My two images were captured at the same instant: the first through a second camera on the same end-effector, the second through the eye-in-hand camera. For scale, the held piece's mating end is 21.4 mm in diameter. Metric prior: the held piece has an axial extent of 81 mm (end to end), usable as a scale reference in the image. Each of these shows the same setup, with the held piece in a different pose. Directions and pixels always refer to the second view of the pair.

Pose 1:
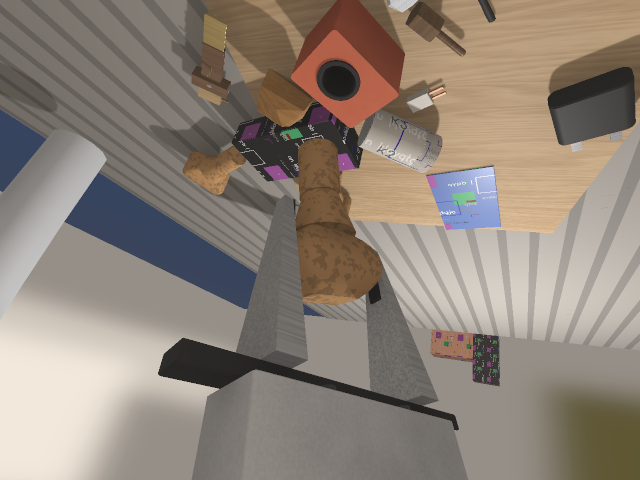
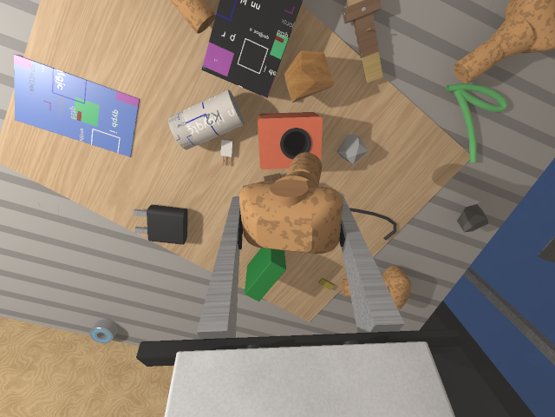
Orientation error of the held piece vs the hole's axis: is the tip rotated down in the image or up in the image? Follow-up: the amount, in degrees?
Up, 7°
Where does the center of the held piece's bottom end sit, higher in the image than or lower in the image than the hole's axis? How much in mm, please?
Lower, 3 mm
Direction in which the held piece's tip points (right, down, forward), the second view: [0.22, -0.52, 0.83]

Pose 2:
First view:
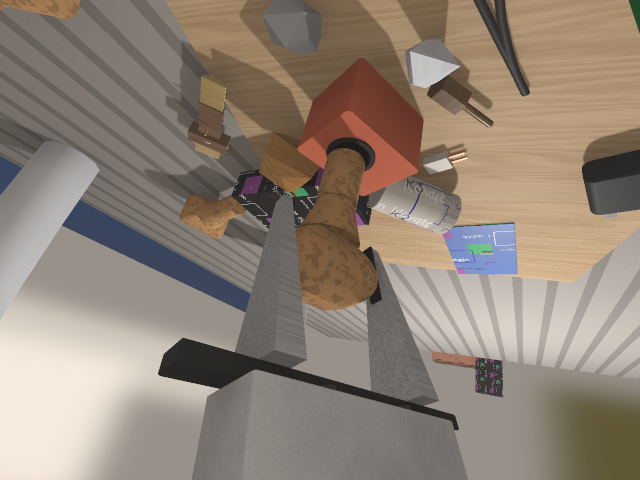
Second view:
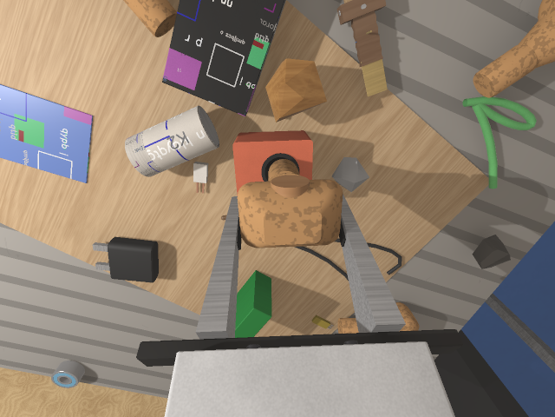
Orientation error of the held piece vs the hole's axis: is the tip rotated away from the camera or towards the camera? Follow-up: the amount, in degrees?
0°
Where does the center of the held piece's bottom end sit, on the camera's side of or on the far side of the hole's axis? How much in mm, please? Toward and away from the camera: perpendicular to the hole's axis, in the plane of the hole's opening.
0 mm
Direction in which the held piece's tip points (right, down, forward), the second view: [-0.03, -0.42, 0.91]

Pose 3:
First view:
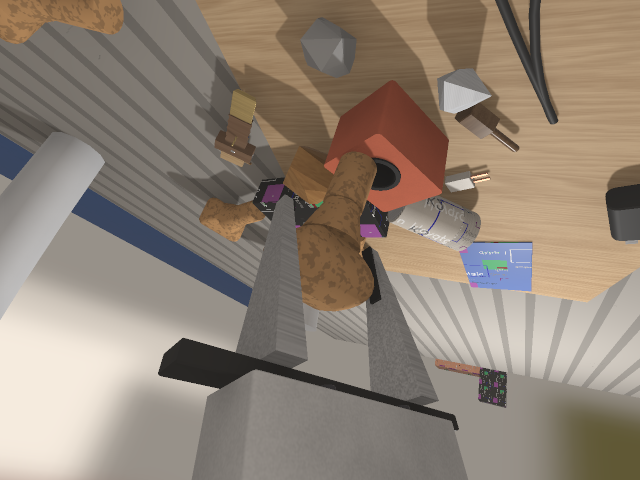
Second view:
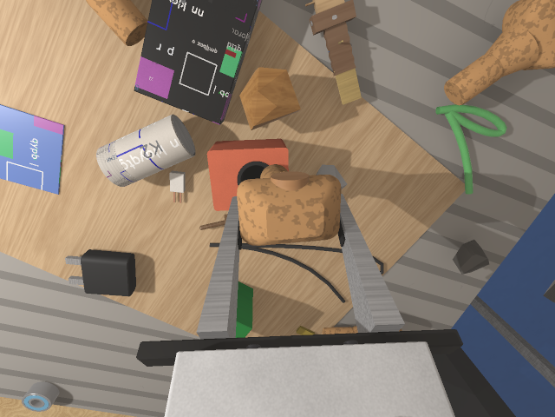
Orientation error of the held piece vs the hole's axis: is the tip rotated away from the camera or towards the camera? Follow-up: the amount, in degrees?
Away, 3°
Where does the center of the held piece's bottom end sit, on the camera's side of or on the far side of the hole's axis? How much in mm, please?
0 mm
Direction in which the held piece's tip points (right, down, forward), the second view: [-0.12, -0.33, 0.93]

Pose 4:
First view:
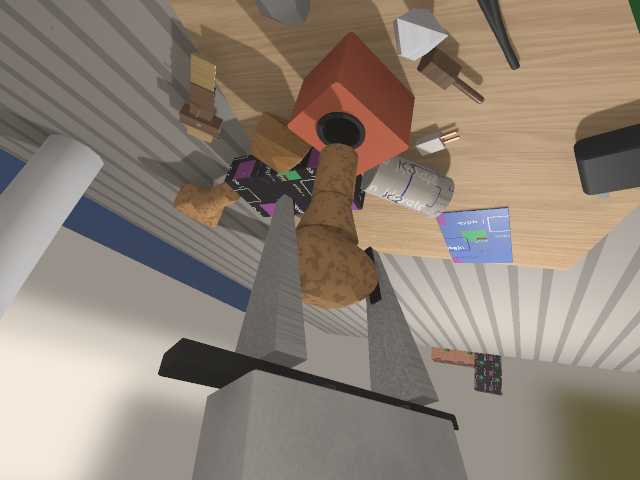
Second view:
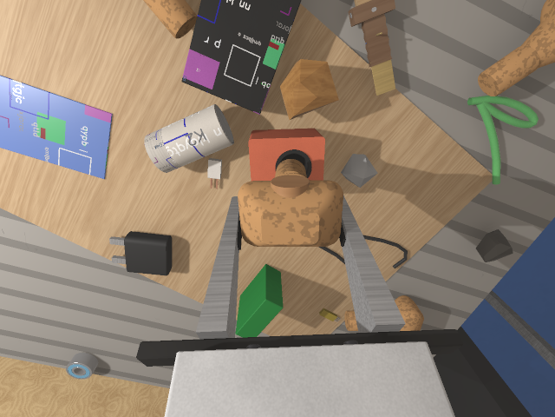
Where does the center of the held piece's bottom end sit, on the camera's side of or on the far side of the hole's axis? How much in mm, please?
Camera's side, 1 mm
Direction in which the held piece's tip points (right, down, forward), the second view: [0.05, -0.42, 0.91]

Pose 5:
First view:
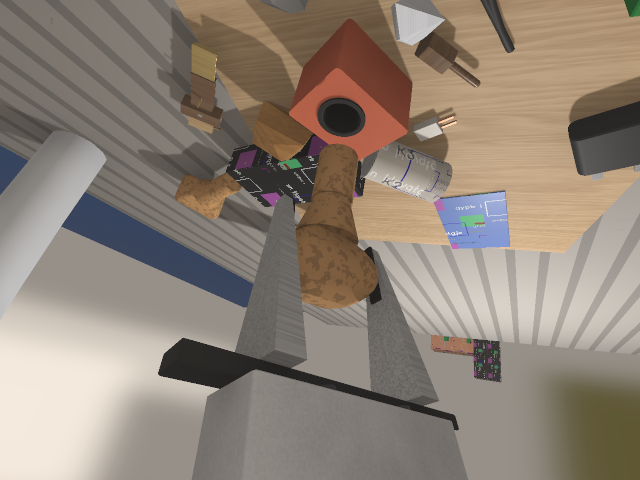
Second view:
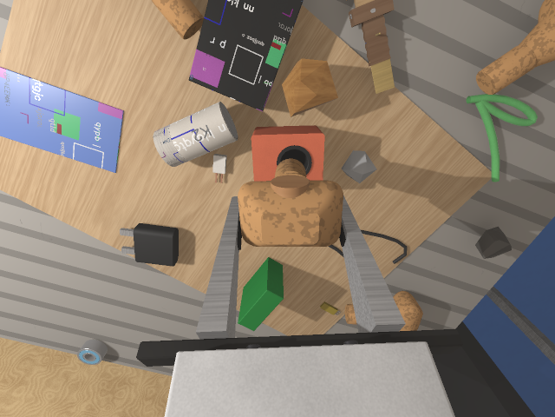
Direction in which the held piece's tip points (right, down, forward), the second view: [0.05, -0.43, 0.90]
